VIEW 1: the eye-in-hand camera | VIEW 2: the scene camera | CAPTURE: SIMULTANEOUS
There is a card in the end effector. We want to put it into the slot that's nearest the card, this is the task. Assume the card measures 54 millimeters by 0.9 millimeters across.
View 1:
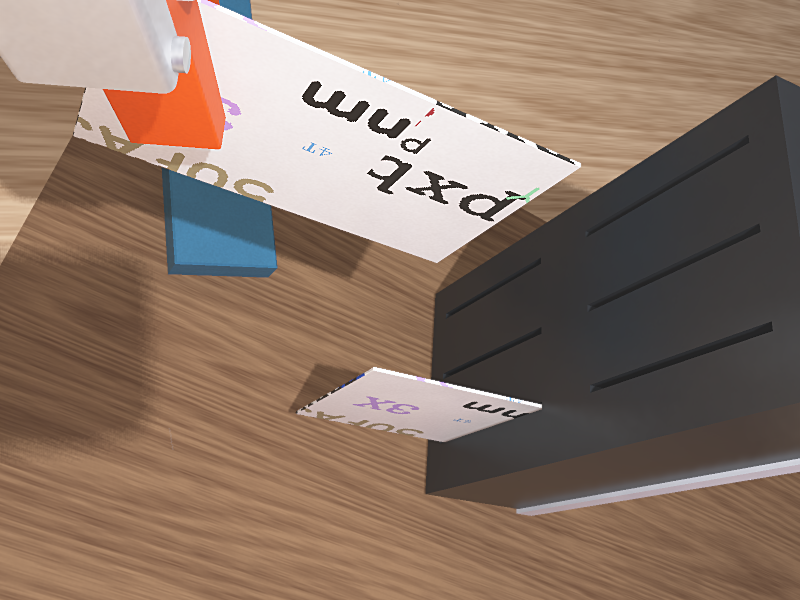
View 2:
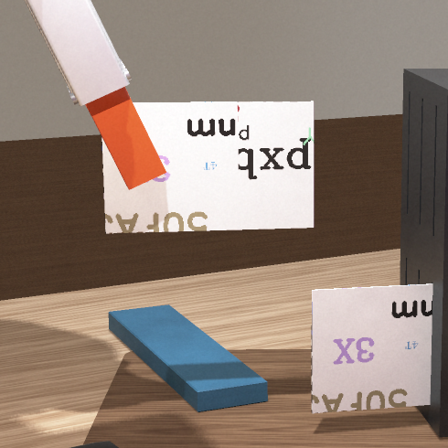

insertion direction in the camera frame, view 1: [0.88, 0.24, 0.40]
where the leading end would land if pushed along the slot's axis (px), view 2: [421, 162]

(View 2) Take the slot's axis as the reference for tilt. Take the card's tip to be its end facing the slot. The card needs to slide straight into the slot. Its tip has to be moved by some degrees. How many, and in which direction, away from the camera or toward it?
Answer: 3 degrees, away from the camera.

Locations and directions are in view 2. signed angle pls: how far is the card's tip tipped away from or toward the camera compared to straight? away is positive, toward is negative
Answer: -3°
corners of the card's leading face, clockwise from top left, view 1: [440, 258], [576, 166], [576, 170], [440, 261]
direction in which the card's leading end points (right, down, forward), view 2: [0.97, -0.03, 0.23]
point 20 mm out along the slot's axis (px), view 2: [375, 163]
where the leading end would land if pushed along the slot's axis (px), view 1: [663, 273]
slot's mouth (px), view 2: [421, 162]
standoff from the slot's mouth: 46.7 mm
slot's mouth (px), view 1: [663, 272]

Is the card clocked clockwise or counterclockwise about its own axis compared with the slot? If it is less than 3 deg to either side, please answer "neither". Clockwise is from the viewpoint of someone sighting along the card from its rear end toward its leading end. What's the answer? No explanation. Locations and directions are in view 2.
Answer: neither

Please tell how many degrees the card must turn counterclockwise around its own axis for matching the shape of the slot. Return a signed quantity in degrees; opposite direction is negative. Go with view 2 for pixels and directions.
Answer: 2
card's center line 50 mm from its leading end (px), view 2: [192, 167]
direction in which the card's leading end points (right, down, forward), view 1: [0.88, 0.29, 0.38]
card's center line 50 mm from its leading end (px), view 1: [283, 136]
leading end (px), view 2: [313, 165]
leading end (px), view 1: [500, 219]

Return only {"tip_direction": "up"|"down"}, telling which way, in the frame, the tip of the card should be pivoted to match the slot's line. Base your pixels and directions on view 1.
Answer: {"tip_direction": "up"}
